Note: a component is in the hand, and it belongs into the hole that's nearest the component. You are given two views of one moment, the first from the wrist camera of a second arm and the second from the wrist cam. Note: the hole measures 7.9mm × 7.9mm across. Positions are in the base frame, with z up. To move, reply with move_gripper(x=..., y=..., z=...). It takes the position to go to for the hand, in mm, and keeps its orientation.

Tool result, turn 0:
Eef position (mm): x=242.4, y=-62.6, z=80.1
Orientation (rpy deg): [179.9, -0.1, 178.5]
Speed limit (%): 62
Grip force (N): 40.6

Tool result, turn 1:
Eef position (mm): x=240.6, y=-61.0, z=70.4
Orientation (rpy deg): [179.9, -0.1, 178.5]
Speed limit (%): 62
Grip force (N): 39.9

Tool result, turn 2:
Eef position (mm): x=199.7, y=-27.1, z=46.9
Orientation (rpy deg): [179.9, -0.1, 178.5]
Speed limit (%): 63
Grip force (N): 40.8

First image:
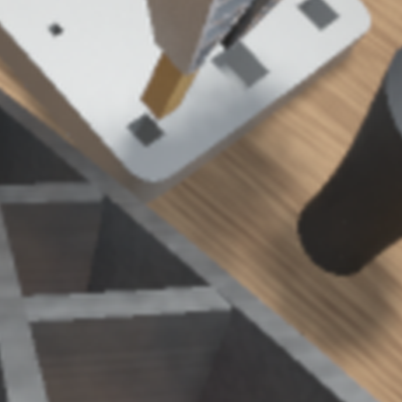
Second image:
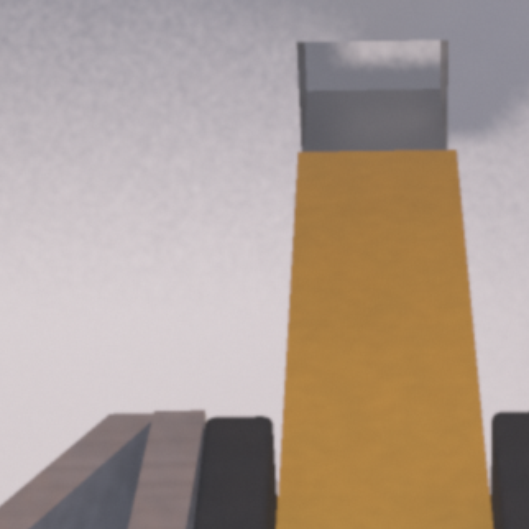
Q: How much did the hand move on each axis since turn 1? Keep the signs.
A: x=-40.9, y=33.9, z=-23.5

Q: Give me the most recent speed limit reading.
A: 63%
